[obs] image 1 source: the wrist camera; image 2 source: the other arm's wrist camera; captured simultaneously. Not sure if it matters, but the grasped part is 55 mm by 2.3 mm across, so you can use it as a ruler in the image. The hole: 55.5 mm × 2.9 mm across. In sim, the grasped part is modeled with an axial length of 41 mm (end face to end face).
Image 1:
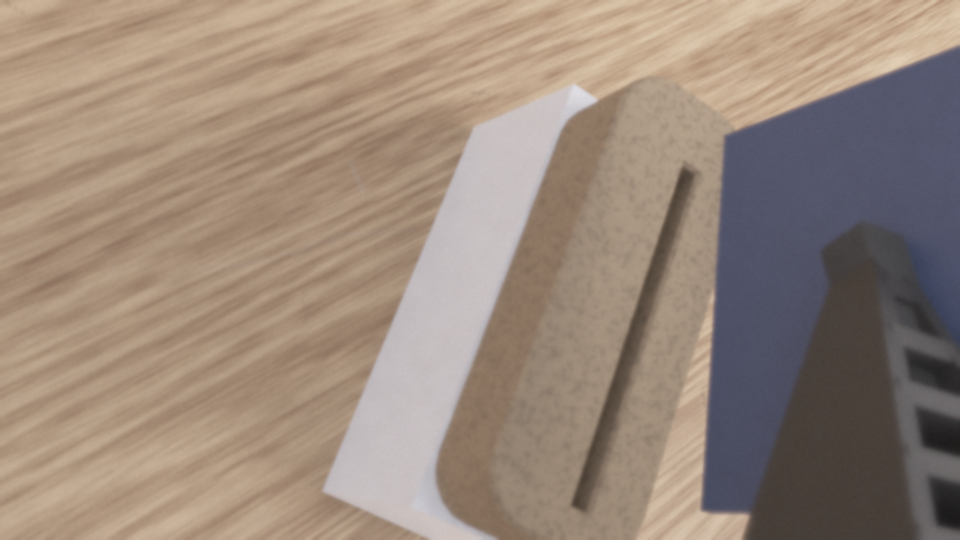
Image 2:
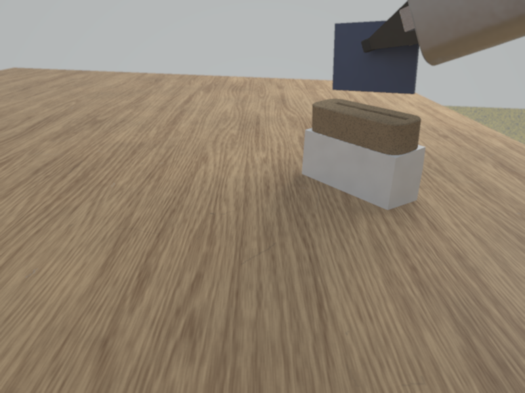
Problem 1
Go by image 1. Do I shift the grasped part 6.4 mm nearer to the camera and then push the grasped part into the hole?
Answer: Not yet. Tilt the grasped part's tail end 7.3° nearer to the camera, pivoting on its leading end. Turn it 12.2° clockwise, as seen from its tail end. Then make that move, and guide it straight in.
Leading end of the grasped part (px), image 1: [717, 314]
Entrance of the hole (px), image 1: [639, 328]
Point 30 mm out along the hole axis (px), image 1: [788, 302]
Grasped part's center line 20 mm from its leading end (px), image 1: [838, 290]
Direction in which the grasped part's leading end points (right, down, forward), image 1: [-0.56, 0.18, 0.81]
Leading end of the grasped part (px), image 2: [371, 91]
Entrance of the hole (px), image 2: [369, 110]
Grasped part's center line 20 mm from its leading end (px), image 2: [373, 58]
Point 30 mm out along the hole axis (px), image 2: [372, 60]
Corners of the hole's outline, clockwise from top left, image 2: [334, 103], [337, 102], [408, 118], [405, 119]
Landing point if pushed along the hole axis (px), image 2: [370, 107]
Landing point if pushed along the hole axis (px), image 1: [673, 322]
